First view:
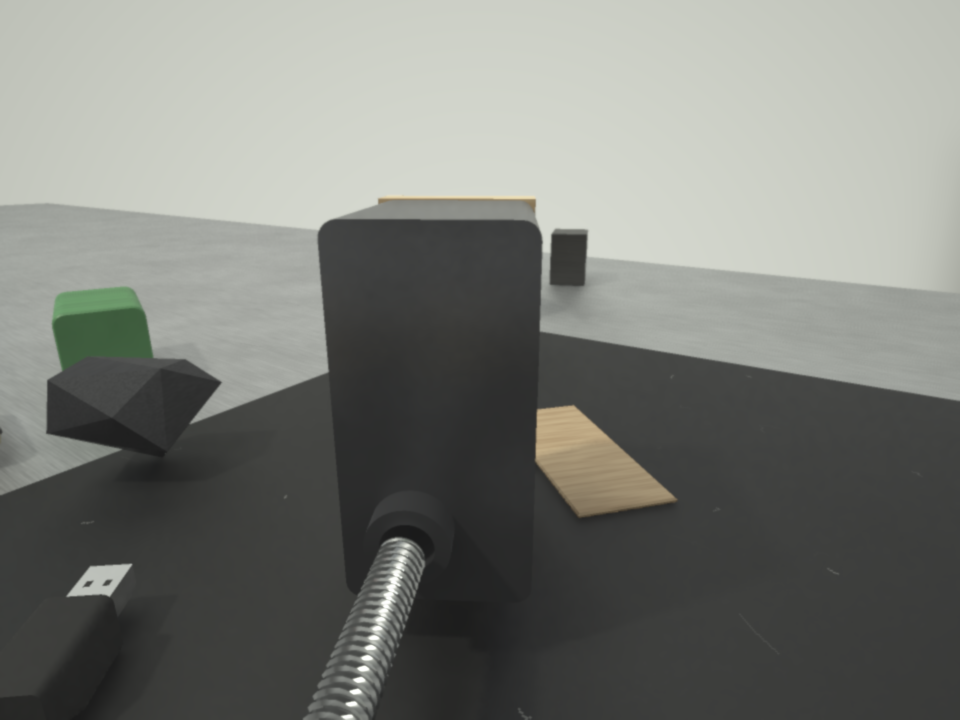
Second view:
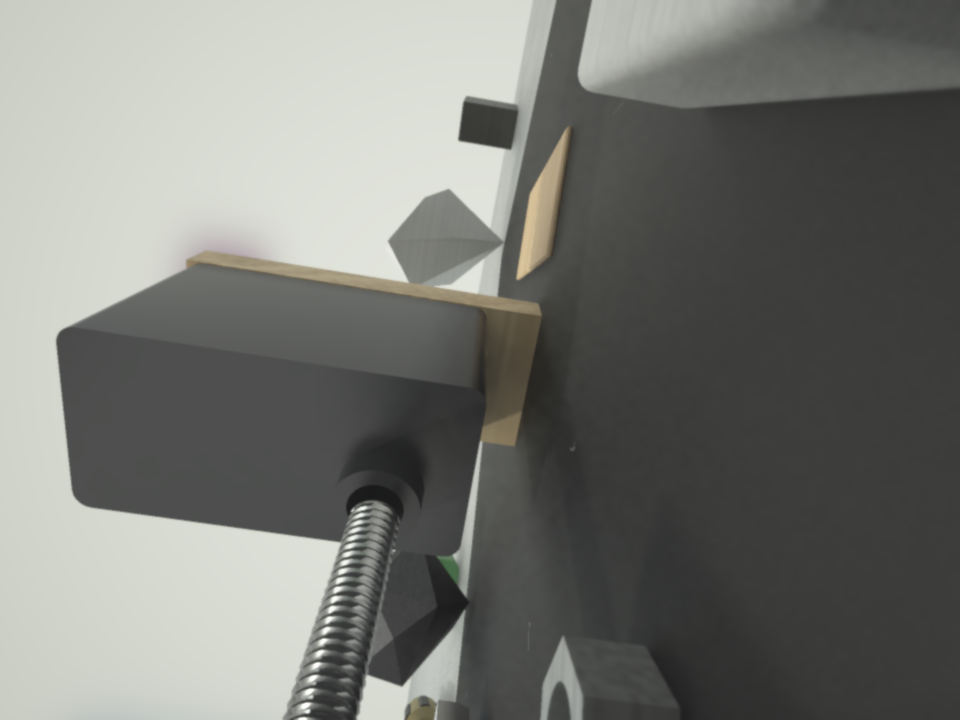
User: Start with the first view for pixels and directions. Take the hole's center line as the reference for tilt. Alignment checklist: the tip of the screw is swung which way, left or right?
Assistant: right
